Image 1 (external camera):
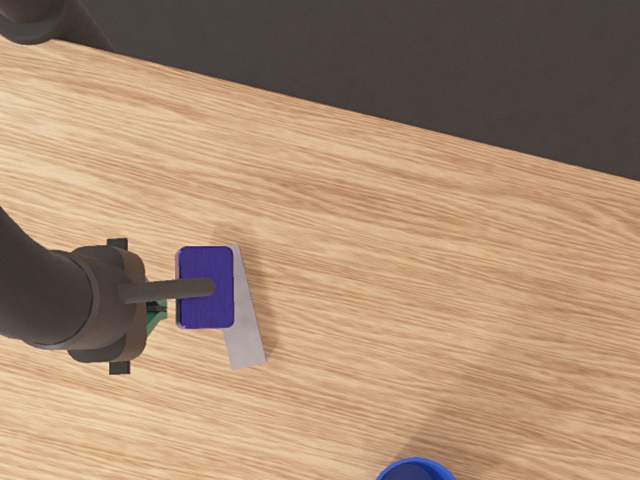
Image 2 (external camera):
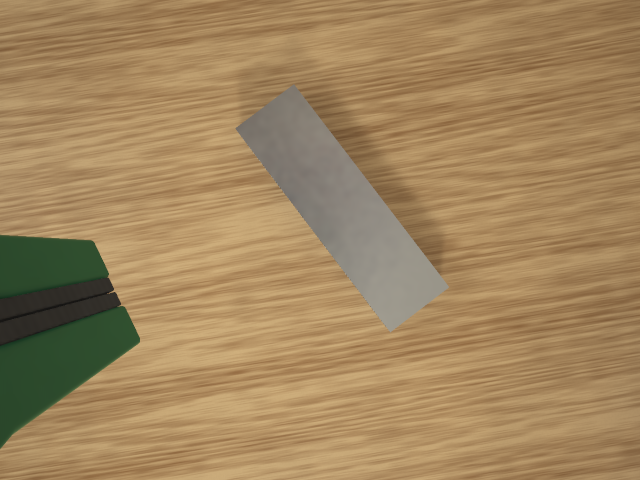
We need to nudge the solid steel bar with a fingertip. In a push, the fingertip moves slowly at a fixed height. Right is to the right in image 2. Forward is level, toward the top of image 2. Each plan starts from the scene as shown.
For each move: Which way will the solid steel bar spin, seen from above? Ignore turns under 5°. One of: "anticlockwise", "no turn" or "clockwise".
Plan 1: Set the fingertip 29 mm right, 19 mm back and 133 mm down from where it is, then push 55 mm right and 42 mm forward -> anticlockwise
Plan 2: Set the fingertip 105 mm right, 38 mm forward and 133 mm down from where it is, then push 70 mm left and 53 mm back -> clockwise
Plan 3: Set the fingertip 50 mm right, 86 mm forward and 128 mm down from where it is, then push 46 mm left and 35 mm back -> anticlockwise
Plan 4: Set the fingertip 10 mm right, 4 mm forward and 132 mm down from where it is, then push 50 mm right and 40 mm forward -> clockwise
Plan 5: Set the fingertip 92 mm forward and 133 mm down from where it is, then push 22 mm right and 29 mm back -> no turn
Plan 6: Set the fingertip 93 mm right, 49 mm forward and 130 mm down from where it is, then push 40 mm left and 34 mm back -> clockwise
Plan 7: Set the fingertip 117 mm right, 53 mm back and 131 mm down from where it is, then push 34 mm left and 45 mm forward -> no turn
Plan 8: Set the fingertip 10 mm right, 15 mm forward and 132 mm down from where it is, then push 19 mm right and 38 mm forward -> clockwise
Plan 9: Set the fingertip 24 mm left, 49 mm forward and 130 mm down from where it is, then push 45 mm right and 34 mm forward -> clockwise
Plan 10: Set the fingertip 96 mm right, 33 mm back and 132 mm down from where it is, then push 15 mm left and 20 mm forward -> no turn
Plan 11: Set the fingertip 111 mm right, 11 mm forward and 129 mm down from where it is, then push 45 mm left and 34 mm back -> clockwise
